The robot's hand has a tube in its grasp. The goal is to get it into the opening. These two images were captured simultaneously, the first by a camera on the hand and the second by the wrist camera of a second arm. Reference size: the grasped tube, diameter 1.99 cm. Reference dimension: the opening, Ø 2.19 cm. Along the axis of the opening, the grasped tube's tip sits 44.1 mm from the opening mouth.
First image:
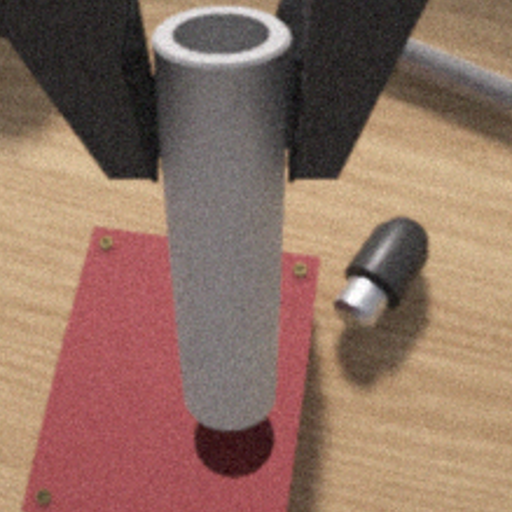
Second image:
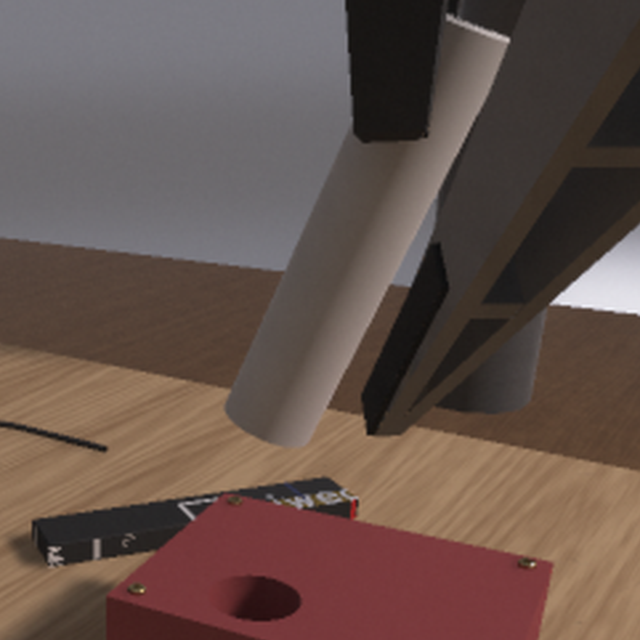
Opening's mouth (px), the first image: [233, 438]
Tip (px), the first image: [229, 392]
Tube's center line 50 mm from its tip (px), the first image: [224, 211]
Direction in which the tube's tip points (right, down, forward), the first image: [-0.01, 0.77, 0.64]
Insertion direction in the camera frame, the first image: [0.00, 0.49, 0.87]
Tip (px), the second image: [266, 422]
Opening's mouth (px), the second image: [254, 597]
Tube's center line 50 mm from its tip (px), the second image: [373, 201]
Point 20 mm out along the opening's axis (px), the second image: [259, 521]
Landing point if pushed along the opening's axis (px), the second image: [255, 598]
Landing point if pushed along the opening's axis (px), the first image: [236, 437]
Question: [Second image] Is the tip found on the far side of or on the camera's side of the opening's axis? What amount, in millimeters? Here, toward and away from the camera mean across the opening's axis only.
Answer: Camera's side, 0.6 mm
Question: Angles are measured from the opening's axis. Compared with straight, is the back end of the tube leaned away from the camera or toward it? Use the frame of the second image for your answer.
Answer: Toward the camera
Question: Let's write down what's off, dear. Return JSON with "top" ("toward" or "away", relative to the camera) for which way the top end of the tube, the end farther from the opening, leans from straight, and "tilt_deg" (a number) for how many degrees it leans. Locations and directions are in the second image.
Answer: {"top": "toward", "tilt_deg": 5}
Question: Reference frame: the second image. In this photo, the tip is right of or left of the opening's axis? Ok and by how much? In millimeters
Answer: Right, 0.2 mm
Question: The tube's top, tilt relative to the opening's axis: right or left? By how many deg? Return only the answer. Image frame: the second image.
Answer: Right, 20 degrees
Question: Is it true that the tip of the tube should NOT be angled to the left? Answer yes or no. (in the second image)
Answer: yes
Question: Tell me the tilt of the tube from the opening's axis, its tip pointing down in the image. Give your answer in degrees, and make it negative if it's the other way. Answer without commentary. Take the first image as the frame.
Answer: 21
